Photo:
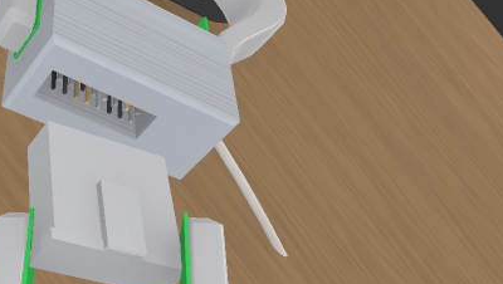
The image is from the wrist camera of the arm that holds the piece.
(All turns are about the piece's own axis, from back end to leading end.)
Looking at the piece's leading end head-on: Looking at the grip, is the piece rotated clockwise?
no

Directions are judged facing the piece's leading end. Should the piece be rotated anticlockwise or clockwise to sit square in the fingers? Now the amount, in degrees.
clockwise, 30 degrees

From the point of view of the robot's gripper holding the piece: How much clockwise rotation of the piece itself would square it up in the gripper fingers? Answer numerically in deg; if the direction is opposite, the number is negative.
-30

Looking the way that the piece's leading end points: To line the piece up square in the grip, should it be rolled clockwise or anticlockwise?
anticlockwise

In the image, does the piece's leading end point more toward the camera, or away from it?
away
